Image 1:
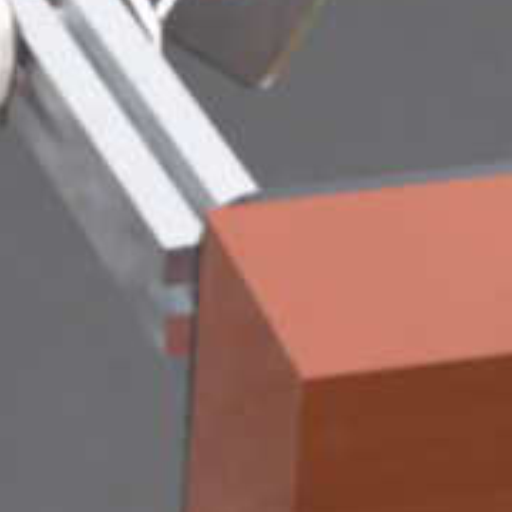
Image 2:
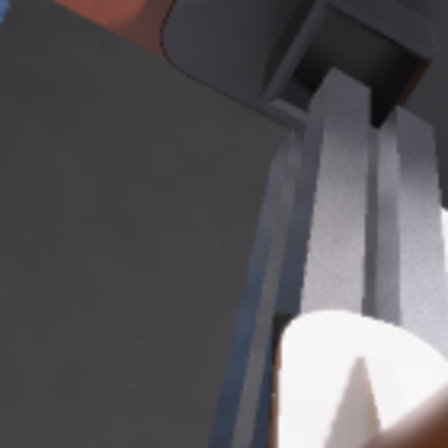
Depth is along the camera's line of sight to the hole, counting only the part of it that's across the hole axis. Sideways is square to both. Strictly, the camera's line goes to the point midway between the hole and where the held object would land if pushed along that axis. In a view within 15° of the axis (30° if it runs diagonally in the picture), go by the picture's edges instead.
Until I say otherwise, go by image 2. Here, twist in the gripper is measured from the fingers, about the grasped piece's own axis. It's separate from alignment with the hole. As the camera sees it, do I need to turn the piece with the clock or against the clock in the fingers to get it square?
against
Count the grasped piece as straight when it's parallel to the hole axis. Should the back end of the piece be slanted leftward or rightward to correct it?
It should be slanted rightward.
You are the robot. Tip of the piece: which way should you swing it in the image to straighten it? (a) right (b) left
b
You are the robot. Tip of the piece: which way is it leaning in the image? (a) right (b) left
a
